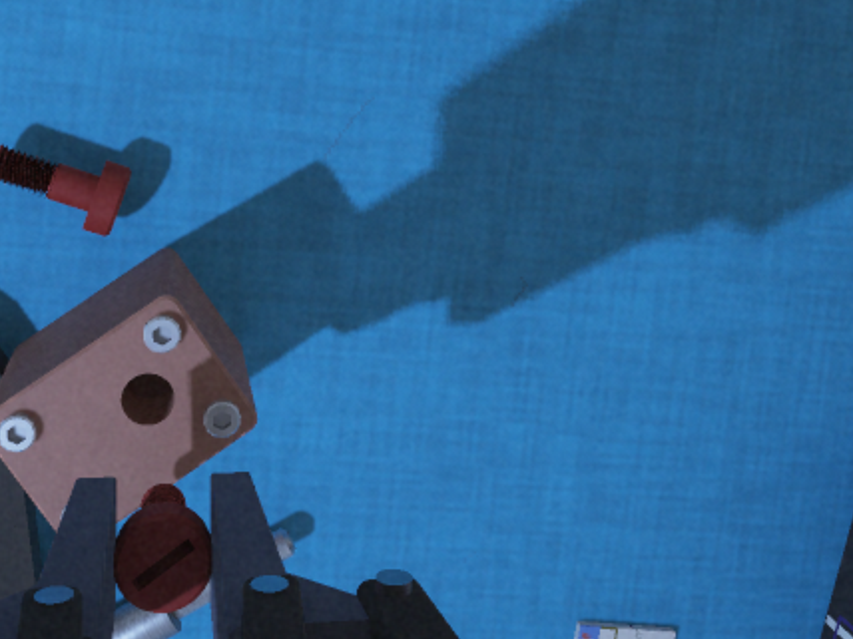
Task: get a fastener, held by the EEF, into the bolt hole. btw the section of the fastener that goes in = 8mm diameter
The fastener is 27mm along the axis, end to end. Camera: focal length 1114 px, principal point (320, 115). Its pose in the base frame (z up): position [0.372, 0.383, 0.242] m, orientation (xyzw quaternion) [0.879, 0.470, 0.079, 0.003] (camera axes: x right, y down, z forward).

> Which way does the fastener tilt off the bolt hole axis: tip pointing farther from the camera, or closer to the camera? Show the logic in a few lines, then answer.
If it were straight, the fastener would be seen about 24° from end-on
It's seen about 19° from end-on
Its rear end leans 24 - 19 = 5° closer to the camera, so its tip points farther from the camera
Answer: farther
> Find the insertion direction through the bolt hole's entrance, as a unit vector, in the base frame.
[0.00, 0.00, -1.00]
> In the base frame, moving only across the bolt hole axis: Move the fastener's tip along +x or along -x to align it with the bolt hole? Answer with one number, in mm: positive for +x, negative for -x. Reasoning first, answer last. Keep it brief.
Move right ≈ -3.3 mm, along [0.58, 0.81, 0.00]
Move farther from the camera ≈ -16.5 mm, along [0.81, -0.58, 0.00]
x: -3.3 × 0.58 + -16.5 × 0.81 = -15.3 mm
Answer: -15.3
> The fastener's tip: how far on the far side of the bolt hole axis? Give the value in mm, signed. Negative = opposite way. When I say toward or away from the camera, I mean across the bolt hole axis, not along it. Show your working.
Tip at (163, 504), bolt hole at (148, 399)
Gap along the axis ≈ 7.0 mm
Pushed straight in, it lands at (163, 488)
Its miss has a component of 89.1 px farther from the camera
Scale that way ≈ 5.39 px/mm
Offset = 89.1 / 5.39 = 16.5 mm
Answer: +16.5
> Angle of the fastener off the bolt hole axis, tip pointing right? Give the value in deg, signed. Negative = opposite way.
0
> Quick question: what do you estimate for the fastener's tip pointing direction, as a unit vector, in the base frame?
[0.07, -0.05, -1.00]
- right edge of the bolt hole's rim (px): (174, 399)
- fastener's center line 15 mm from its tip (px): (163, 536)
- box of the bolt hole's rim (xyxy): [121, 373, 174, 425]
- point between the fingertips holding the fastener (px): (163, 539)
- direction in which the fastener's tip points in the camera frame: [-0.14, 0.01, 0.99]
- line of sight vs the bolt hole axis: 19°
